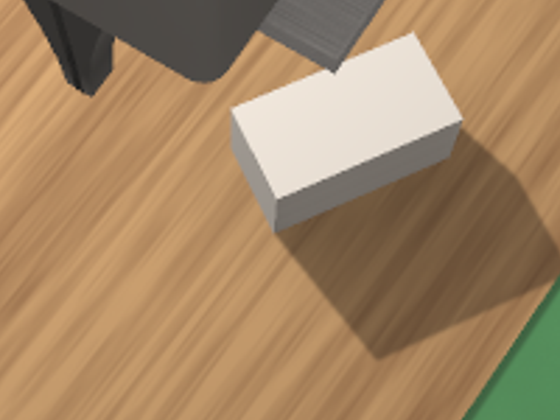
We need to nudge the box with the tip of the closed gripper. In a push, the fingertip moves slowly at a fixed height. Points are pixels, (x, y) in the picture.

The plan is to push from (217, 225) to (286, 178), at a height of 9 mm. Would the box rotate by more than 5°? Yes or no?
No
